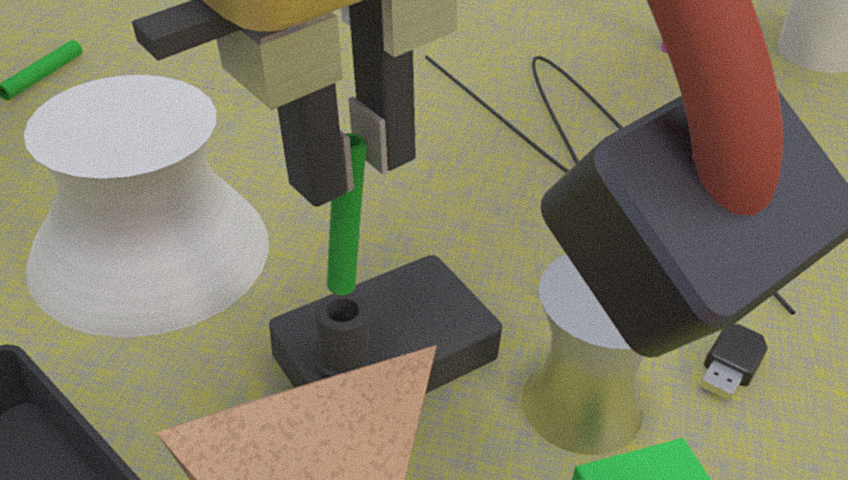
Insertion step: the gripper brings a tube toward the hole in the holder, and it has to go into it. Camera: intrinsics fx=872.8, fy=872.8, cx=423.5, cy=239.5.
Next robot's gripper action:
Tilt the tube's back end 4° left and 3° towards the camera, pivoting on its lower end. Then slide it straight in.
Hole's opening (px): (342, 310)
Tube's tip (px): (341, 285)
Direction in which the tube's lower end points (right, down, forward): [-0.11, 0.78, 0.61]
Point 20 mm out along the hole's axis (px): (341, 267)
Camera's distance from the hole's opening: 30.1 cm
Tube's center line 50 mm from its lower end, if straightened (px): (337, 163)
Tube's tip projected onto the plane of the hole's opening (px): (341, 311)
